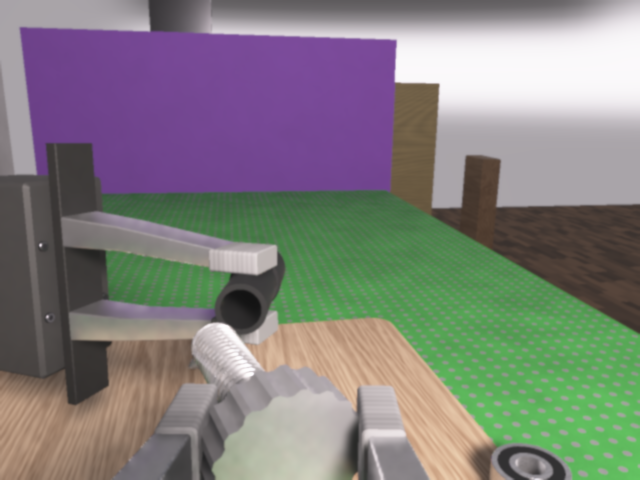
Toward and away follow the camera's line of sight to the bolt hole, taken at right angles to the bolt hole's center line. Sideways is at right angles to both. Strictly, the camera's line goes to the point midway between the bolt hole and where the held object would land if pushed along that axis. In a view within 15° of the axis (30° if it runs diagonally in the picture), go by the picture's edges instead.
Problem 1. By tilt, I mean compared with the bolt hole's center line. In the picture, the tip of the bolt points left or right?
left

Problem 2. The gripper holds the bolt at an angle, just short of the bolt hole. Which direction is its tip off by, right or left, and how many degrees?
Left, 26 degrees

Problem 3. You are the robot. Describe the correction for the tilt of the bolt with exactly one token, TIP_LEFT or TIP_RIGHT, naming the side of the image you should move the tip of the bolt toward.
TIP_RIGHT

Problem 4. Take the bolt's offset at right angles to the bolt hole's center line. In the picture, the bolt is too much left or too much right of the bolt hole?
Too much left

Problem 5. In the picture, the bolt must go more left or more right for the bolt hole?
More right

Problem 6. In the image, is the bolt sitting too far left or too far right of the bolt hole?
Left

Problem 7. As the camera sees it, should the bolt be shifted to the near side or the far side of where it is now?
the near side
